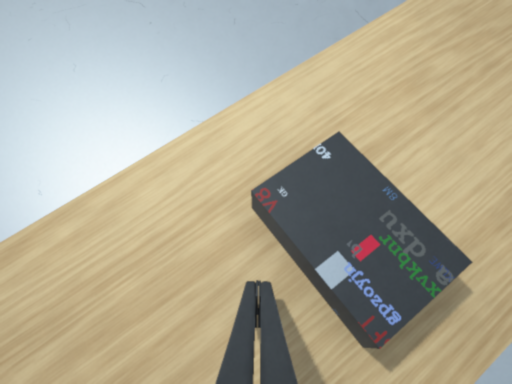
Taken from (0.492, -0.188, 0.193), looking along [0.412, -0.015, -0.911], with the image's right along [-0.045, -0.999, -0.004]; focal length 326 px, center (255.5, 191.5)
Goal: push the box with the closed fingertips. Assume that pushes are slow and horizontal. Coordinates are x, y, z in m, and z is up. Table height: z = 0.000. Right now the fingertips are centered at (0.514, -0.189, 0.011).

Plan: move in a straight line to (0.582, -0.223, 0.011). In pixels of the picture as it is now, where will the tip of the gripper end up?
(307, 177)

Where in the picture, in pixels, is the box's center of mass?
(349, 232)

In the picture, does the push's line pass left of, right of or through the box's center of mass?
Left of it

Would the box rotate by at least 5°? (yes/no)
yes
